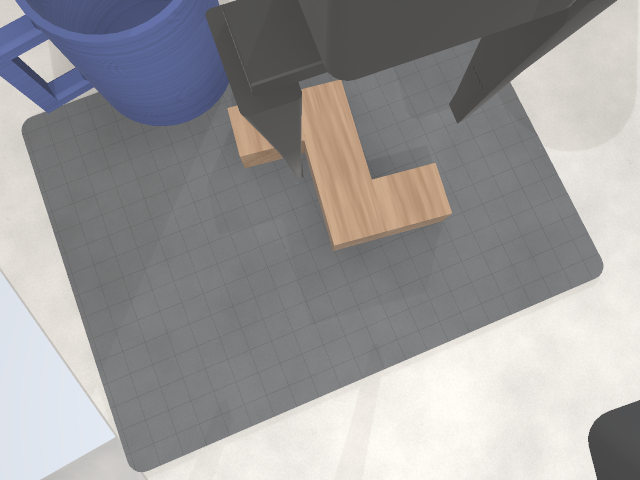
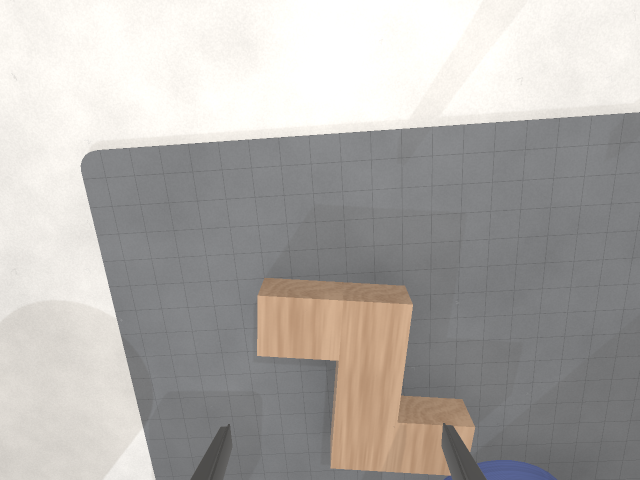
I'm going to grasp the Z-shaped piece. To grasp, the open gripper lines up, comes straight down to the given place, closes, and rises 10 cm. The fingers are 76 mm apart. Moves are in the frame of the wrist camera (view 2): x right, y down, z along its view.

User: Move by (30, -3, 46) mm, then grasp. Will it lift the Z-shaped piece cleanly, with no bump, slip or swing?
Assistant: Yes.

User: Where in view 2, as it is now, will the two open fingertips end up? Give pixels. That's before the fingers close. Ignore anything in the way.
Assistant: (316, 382) and (477, 381)
